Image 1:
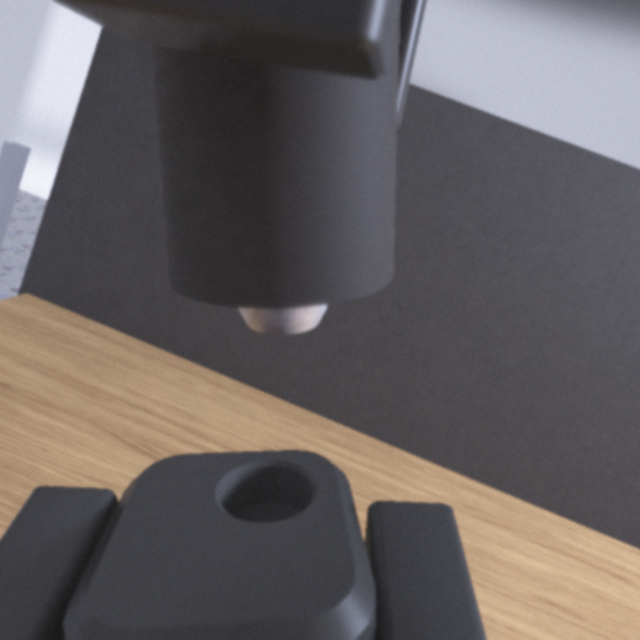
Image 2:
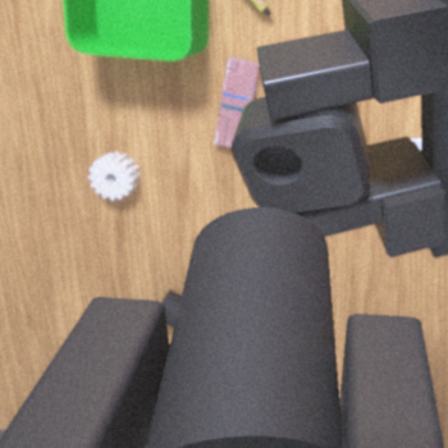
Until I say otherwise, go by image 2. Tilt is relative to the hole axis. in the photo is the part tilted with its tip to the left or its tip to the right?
left
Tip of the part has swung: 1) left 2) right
1
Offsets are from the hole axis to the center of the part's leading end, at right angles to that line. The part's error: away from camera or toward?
Toward the camera.
